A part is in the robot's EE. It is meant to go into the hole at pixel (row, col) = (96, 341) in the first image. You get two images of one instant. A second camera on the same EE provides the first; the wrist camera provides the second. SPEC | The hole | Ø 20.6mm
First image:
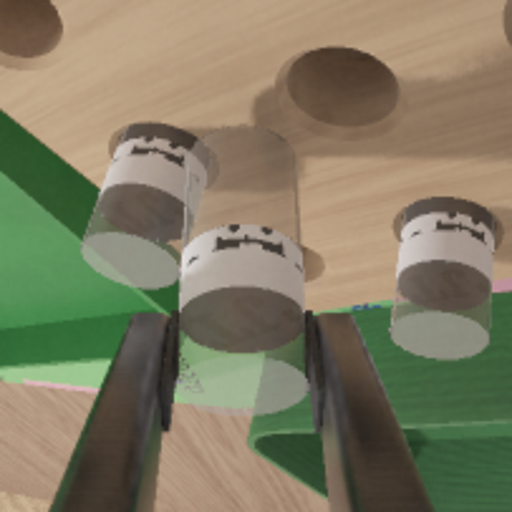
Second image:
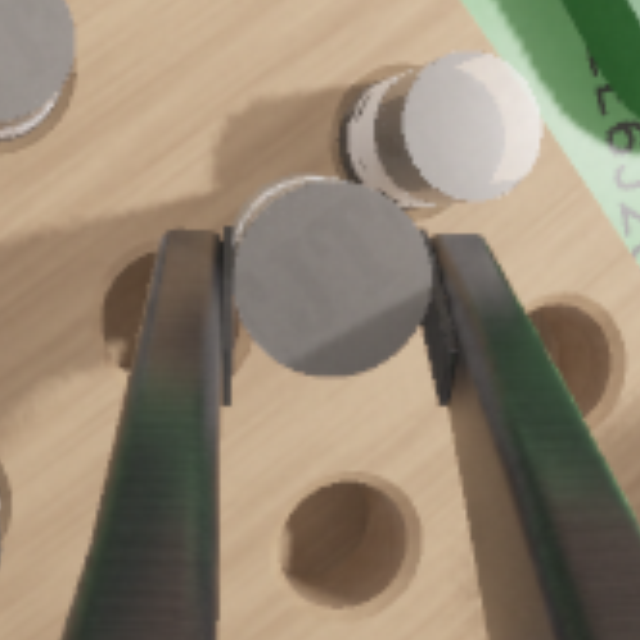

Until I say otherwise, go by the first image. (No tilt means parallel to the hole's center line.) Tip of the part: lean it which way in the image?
Right
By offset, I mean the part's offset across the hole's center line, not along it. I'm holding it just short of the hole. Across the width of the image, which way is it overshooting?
To the left.
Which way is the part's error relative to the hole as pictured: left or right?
Left
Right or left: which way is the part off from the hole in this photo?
It's off to the left.
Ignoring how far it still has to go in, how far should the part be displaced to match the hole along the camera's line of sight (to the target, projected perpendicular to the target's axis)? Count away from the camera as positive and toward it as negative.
-12.6 mm
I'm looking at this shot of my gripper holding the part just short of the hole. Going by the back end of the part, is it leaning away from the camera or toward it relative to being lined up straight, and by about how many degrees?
Toward the camera, 6°
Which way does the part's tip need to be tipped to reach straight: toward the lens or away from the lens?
Toward the lens, by 6°.
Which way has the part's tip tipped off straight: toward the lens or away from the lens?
Away from the lens, by 6°.
